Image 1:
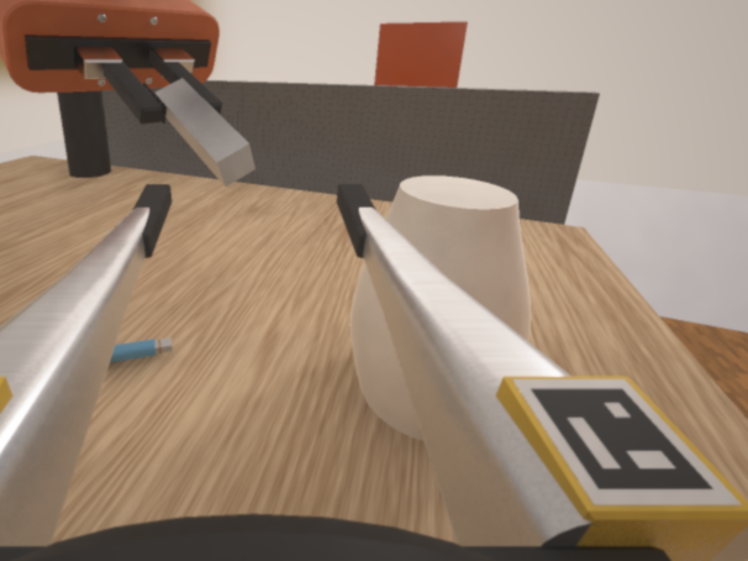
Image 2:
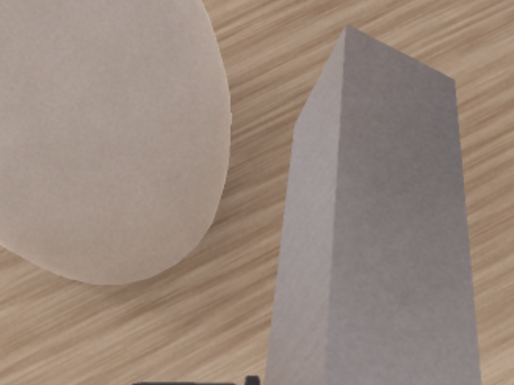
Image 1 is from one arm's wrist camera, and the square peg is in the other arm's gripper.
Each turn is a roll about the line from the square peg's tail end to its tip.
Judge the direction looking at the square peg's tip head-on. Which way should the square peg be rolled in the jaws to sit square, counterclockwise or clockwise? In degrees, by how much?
27 degrees clockwise

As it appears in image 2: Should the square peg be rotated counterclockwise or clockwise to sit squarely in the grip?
counterclockwise

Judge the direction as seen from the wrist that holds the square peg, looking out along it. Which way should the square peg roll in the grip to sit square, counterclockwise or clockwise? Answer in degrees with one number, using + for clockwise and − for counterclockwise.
-27

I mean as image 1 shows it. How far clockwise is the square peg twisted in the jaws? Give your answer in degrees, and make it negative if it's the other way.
-27
